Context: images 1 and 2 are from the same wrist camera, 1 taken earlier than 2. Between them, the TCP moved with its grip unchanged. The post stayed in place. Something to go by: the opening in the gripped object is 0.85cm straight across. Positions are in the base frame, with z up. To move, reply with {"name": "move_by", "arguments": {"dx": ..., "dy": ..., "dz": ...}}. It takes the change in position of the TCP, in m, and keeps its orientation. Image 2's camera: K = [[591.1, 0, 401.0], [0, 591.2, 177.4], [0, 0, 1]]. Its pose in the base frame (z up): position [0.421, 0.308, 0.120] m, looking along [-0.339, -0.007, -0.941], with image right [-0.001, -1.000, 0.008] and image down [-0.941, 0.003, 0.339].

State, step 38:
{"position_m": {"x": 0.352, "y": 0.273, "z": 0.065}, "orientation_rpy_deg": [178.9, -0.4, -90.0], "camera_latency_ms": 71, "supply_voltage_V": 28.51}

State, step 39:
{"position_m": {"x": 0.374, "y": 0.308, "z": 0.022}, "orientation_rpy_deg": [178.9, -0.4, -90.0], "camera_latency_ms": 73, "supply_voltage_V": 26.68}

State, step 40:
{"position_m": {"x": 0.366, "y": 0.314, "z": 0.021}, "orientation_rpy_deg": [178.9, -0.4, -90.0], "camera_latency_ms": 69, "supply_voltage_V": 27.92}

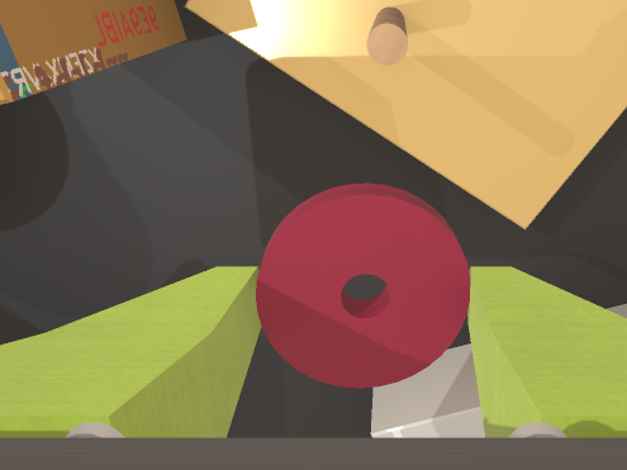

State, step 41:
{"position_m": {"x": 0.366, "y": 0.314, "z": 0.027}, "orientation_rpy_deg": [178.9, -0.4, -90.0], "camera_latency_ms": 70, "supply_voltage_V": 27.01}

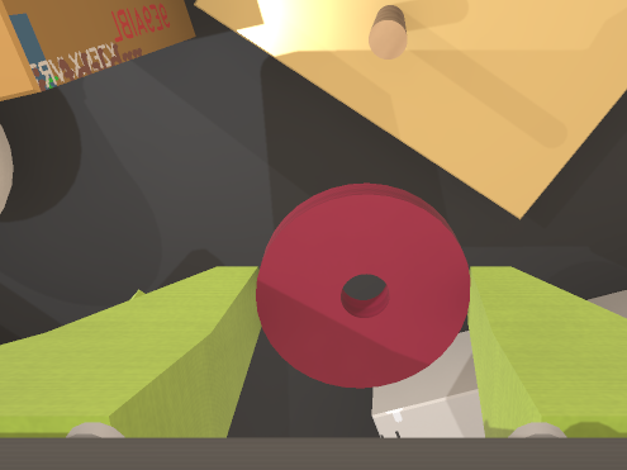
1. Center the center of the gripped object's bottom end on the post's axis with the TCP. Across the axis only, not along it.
{"name": "move_by", "arguments": {"dx": 0.042, "dy": -0.005, "dz": 0.000}}

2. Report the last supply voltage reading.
27.01 V

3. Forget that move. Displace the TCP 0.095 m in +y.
{"name": "move_by", "arguments": {"dx": 0.000, "dy": 0.095, "dz": 0.000}}
